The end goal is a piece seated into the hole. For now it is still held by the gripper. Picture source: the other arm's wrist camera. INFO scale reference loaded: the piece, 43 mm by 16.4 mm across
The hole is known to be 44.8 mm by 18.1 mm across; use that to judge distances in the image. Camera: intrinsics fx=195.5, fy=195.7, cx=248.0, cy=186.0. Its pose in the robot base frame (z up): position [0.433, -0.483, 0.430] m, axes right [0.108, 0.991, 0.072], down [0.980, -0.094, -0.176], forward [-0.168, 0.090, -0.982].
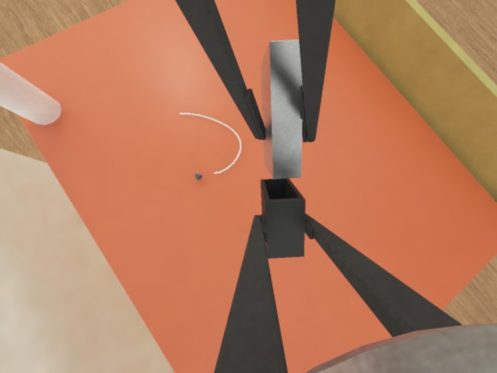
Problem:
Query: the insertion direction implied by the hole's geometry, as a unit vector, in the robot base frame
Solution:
[0.89, 0.00, -0.45]
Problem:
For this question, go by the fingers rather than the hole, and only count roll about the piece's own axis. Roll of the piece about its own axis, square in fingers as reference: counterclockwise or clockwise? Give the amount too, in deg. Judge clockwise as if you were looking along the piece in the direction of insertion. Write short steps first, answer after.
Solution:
Across its tip, its midline runs from (268, 171) to (291, 169)
Square in the fingers, that would run from (269, 170) to (291, 171)
So it's rolled about 27° counterclockwise
=> 27° counterclockwise
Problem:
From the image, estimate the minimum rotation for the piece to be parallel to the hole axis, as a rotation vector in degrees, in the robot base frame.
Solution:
[0, 0, 0]
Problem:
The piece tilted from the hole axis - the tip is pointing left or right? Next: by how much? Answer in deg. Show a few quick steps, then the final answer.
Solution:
Tip at (279, 170)
50 mm back along its center line: (278, 90)
If it were straight, that would be at (278, 90)
The difference has a component of 0.0 px left
At about 1.67 px/mm, that's 0.0 / 1.67 = 0.0 mm
Its back end leans asin(0.0 / 50) = 0° that way
=> 0°
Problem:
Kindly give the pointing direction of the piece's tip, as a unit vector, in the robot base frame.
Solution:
[0.89, 0.00, -0.45]
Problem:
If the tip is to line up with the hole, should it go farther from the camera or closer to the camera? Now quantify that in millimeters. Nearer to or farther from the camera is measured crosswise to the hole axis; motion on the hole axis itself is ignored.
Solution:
Hard to tell from this view: somewhere between 1.0 mm closer and 9.0 mm farther. A closer look or another angle would help.
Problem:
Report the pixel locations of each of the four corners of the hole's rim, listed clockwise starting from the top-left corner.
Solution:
(263, 179), (285, 178), (299, 197), (269, 199)
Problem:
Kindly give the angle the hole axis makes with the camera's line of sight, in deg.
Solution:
72
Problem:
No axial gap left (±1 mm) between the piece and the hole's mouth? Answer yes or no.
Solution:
no
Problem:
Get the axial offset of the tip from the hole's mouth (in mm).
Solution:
13.0
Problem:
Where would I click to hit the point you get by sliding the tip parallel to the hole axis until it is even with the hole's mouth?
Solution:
(280, 188)
